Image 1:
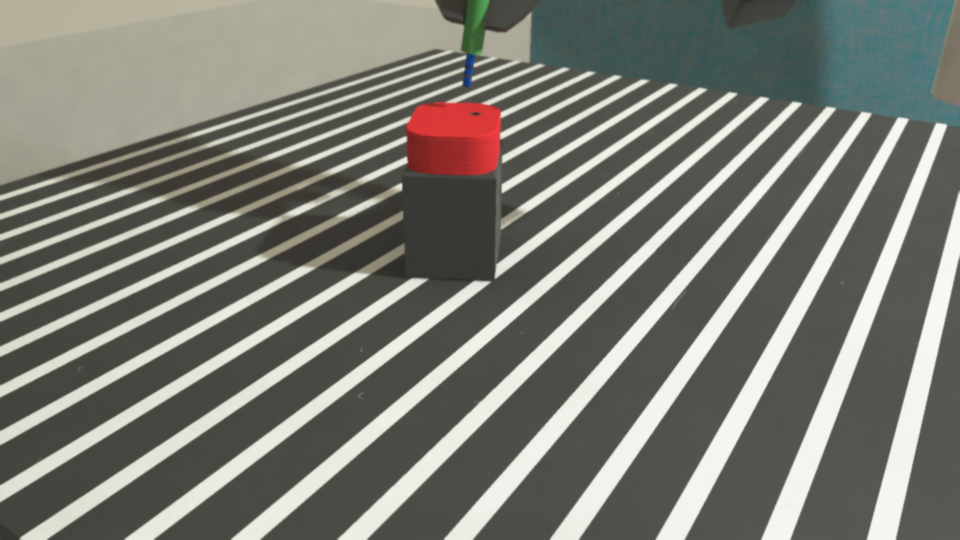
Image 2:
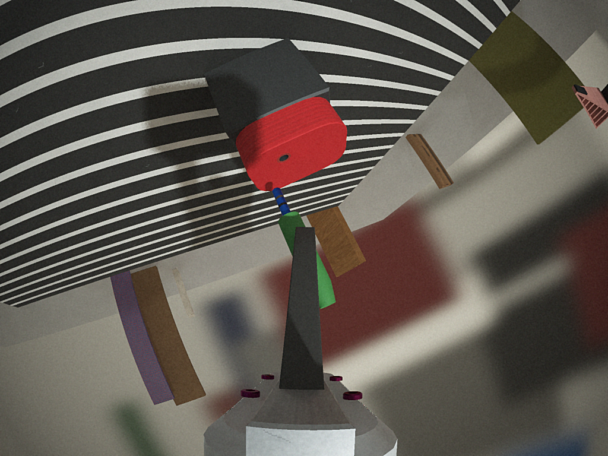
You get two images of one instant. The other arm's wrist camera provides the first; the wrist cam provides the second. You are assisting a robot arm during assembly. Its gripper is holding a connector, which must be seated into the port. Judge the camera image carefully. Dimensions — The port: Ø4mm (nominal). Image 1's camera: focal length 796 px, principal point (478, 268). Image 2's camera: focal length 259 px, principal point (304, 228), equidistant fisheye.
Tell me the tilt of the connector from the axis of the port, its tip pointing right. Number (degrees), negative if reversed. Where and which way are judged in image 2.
0.4
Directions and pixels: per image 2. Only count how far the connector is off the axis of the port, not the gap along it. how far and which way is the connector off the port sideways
8.2 mm left
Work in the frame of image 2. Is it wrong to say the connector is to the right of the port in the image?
Yes
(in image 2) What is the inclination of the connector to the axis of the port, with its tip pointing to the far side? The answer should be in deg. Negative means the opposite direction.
8.4
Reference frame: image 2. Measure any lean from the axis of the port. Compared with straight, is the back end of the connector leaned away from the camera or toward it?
Toward the camera
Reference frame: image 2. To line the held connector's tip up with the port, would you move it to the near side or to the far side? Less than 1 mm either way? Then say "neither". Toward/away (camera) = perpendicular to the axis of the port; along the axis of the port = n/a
near side
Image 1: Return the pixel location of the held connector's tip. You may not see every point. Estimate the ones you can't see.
(466, 86)
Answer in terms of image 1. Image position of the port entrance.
(475, 114)
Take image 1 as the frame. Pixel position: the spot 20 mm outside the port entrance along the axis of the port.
(475, 63)
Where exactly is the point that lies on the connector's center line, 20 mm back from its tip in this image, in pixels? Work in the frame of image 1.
(473, 36)
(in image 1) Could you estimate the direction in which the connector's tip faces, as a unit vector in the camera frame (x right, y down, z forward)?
[-0.15, 0.88, 0.46]
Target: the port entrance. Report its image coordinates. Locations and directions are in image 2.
(283, 157)
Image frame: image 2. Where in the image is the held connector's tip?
(275, 189)
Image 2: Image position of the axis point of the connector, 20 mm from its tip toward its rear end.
(294, 232)
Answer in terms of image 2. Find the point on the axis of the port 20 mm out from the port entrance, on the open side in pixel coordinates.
(305, 200)
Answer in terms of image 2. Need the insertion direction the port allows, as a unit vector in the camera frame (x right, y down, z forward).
[-0.42, -0.87, 0.25]
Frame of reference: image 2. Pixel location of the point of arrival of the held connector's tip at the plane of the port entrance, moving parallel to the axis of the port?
(267, 171)
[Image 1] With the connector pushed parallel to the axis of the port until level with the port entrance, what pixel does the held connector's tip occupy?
(466, 107)
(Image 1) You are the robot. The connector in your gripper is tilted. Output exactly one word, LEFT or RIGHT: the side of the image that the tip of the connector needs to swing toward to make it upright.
RIGHT
